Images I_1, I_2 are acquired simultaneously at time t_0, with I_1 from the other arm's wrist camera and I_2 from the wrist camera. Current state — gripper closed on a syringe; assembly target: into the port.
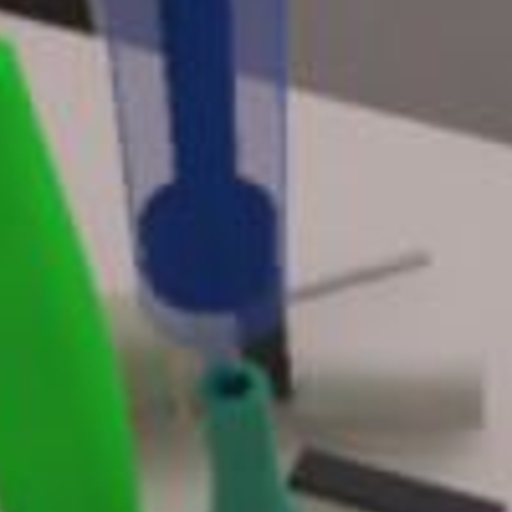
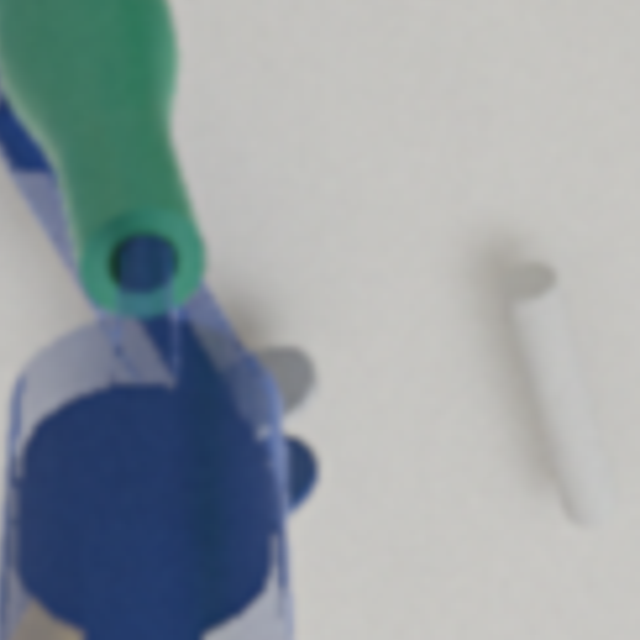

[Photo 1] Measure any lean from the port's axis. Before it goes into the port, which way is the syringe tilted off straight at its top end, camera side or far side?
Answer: Camera side
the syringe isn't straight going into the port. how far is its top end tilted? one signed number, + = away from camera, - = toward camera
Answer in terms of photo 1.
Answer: -11°
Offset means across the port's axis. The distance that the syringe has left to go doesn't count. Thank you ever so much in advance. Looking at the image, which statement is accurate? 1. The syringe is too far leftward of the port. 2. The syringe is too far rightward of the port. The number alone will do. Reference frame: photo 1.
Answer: 1
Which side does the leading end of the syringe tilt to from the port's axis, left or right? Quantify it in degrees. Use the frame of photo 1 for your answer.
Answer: left, 3 deg
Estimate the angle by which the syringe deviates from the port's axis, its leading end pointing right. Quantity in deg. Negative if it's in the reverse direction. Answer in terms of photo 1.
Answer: -3
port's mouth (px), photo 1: [232, 385]
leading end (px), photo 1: [218, 376]
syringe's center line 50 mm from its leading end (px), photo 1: [195, 8]
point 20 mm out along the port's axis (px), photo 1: [210, 239]
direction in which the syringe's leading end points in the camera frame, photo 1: [-0.02, 0.75, 0.66]
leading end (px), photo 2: [146, 253]
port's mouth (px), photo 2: [143, 263]
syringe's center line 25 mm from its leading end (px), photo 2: [143, 564]
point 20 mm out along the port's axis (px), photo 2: [197, 467]
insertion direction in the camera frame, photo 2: [-0.12, -0.55, 0.82]
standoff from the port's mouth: 1.1 mm
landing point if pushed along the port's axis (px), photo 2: [143, 243]
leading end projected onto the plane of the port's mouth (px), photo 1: [219, 384]
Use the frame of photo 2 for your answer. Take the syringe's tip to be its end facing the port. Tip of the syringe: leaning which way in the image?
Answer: Right
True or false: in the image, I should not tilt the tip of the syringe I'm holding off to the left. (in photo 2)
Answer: False
